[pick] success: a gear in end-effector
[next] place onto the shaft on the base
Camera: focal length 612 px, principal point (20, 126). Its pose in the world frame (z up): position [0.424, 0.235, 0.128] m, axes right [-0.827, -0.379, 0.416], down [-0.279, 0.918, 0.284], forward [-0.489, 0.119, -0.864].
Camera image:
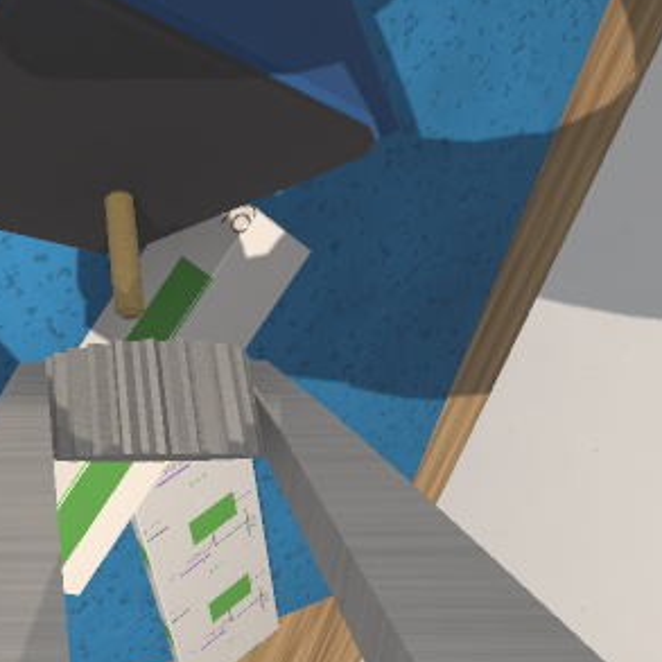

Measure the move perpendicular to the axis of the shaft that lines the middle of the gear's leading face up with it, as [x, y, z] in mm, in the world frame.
[-1.0, 2.2, -2.4]

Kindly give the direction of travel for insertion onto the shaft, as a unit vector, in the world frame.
[0.00, -0.73, -0.69]

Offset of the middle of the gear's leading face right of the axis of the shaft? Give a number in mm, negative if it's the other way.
+1.6

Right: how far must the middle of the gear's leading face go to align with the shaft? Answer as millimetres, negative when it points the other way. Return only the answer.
-1.6
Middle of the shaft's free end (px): (130, 317)
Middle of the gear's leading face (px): (143, 358)
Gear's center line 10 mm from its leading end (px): (149, 419)
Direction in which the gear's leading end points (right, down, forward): [-0.01, -0.86, 0.51]
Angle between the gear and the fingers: 44°
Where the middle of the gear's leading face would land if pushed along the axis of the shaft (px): (138, 313)
